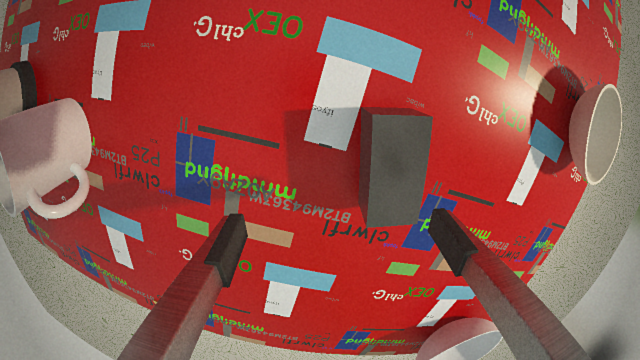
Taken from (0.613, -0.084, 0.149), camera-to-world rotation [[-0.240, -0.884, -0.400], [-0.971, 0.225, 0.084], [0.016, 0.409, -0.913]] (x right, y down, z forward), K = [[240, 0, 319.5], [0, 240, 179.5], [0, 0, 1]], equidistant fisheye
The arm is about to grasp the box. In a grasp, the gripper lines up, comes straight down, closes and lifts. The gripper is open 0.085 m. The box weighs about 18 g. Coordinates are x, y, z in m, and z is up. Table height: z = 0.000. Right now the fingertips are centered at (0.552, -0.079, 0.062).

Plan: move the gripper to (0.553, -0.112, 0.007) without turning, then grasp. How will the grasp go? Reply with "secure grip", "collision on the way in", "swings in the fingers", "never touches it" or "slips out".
secure grip
